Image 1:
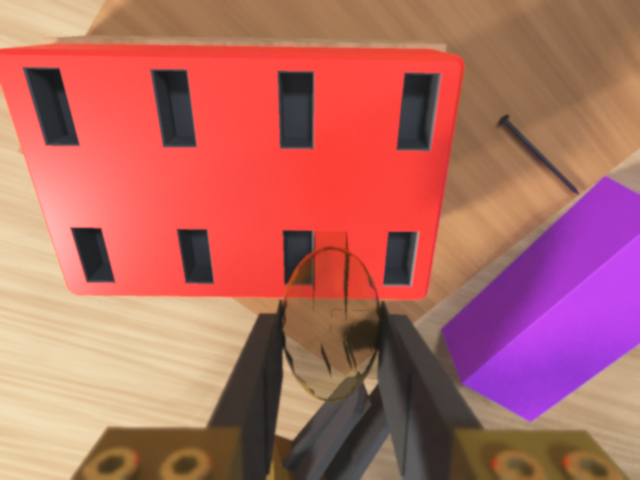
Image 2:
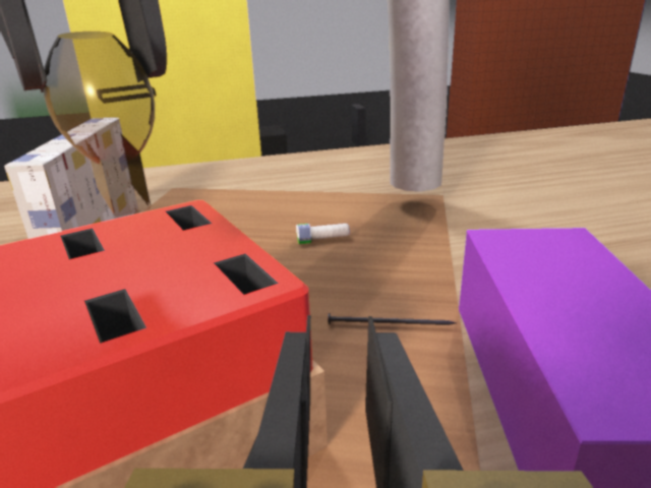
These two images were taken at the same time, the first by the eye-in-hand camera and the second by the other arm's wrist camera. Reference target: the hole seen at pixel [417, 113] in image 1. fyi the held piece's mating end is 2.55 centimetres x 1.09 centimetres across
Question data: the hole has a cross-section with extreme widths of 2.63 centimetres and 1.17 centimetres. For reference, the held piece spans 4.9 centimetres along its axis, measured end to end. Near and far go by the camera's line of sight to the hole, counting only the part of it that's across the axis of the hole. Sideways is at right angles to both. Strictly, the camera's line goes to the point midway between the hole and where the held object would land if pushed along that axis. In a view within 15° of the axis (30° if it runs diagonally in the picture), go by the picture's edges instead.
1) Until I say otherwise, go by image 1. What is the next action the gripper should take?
Tilt the held piece's rear end 2.2° towards the camera, pivoting on its tip. Shift the held piece 45.5 mm right and 31.0 mm towards the camera. Then push it straight in.
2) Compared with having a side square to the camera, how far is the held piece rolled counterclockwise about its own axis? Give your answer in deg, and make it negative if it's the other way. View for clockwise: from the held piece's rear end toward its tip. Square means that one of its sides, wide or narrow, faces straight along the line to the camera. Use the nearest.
-2.2
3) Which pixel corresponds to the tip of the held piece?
(329, 261)
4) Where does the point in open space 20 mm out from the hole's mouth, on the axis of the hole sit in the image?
(430, 125)
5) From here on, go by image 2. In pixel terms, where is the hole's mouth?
(187, 217)
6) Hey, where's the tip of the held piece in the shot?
(123, 199)
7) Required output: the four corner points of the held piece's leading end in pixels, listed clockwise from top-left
(99, 191), (131, 184), (150, 209), (115, 217)
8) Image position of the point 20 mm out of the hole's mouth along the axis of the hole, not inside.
(180, 174)
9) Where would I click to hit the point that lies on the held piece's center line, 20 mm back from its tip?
(109, 138)
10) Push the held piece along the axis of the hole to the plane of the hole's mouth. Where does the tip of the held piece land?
(141, 279)
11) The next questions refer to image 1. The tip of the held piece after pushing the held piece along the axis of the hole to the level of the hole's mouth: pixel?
(328, 224)
